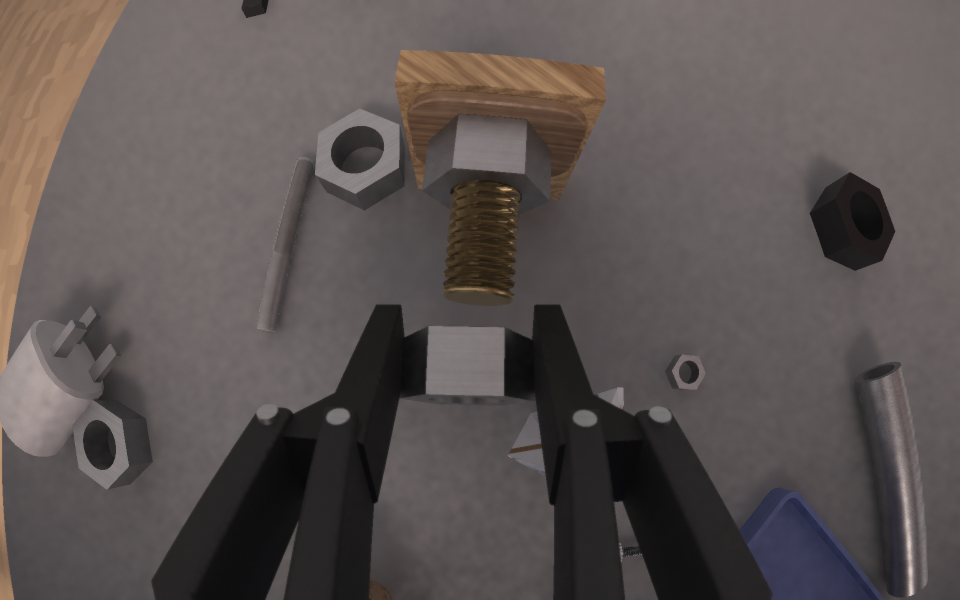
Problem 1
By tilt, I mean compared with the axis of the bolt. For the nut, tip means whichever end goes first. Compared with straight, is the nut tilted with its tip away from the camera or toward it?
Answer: It's tilted with its tip away from the camera.
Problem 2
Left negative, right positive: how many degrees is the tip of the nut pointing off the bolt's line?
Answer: -3°
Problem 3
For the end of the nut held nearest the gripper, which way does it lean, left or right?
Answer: right
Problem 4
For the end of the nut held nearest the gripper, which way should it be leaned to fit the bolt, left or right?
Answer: left
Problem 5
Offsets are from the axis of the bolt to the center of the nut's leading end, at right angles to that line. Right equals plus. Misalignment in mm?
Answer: -2 mm
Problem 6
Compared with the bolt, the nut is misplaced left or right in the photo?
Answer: Left
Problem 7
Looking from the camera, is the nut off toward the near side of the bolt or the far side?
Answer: Far side
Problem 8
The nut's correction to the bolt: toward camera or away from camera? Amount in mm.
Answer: Toward camera, 5 mm.
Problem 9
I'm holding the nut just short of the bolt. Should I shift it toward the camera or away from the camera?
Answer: I should shift it toward the camera.
